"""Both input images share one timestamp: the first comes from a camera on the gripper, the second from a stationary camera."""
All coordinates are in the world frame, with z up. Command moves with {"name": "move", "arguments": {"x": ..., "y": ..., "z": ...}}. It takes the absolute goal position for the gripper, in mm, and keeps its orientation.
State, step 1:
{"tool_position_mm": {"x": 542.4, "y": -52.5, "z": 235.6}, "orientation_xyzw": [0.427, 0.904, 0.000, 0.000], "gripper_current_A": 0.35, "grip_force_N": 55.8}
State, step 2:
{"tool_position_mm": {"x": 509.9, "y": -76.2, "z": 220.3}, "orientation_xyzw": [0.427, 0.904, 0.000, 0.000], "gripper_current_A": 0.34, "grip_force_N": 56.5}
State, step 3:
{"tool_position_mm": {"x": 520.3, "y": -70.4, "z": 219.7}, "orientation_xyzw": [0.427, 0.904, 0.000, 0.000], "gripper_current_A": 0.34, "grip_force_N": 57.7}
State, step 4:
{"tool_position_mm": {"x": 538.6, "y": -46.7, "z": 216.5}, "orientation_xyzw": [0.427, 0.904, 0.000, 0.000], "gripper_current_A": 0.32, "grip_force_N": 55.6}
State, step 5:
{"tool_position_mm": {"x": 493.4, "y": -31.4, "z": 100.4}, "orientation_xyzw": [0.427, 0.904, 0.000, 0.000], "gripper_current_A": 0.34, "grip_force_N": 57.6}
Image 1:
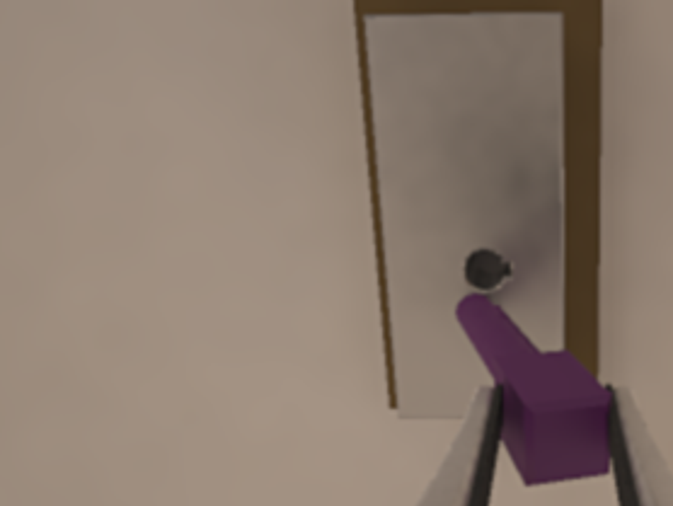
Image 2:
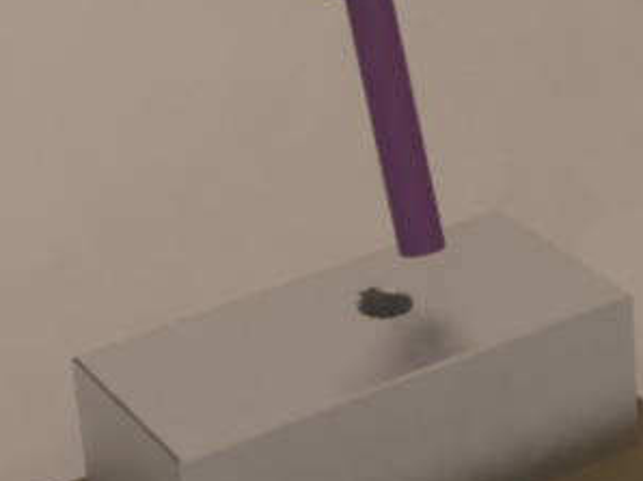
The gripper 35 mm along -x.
{"name": "move", "arguments": {"x": 458.4, "y": -31.4, "z": 100.4}}
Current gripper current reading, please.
0.34 A
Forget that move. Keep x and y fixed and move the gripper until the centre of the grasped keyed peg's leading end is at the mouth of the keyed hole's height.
{"name": "move", "arguments": {"x": 493.4, "y": -31.4, "z": 91.5}}
